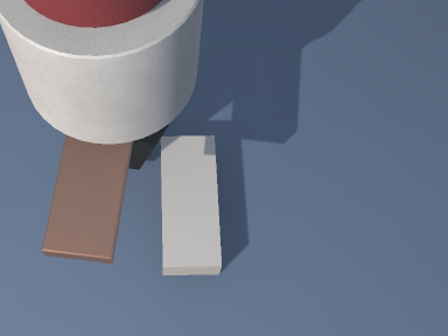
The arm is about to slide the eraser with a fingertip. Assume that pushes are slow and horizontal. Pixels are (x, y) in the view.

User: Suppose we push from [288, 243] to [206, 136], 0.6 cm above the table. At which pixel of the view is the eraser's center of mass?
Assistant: [189, 204]

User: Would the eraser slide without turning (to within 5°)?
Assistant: No.
